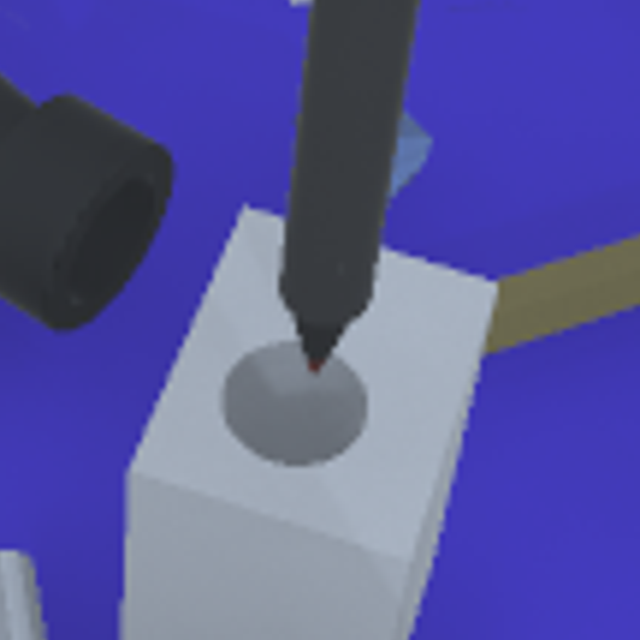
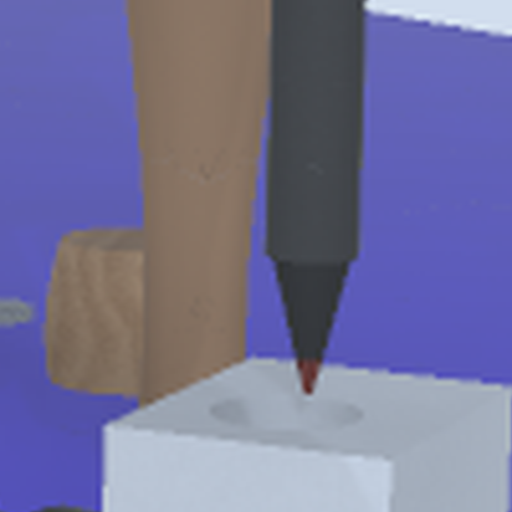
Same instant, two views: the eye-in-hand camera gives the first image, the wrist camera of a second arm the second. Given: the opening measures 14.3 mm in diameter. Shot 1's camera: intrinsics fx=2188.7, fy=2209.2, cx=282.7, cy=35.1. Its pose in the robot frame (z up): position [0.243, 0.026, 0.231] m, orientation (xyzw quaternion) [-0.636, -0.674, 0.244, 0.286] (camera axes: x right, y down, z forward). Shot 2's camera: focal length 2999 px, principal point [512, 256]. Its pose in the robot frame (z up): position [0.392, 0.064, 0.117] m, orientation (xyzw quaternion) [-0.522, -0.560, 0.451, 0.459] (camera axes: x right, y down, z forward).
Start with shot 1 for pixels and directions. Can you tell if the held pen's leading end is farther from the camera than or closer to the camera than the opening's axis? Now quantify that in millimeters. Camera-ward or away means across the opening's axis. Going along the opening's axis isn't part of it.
3.0 mm farther

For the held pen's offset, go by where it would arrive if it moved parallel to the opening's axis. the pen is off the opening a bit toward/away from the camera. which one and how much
away, 3.0 mm

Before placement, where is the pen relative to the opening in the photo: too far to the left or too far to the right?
It's too far to the right.

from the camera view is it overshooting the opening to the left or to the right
to the right
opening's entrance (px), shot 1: [294, 402]
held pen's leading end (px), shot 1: [314, 371]
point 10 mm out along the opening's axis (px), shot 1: [303, 340]
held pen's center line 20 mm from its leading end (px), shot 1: [332, 241]
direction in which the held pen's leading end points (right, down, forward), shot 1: [-0.07, 0.69, 0.72]
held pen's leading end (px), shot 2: [308, 392]
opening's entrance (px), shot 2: [286, 412]
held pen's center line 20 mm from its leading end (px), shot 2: [314, 181]
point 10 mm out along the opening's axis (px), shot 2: [289, 306]
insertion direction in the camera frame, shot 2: [-0.04, 0.98, 0.17]
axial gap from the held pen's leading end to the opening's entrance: 1.3 mm
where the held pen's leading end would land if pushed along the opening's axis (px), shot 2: [307, 406]
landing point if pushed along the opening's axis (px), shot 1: [313, 379]

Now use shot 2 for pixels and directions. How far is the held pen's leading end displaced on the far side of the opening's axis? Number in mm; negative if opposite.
2.7

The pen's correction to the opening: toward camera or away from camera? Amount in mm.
Toward camera, 2.7 mm.
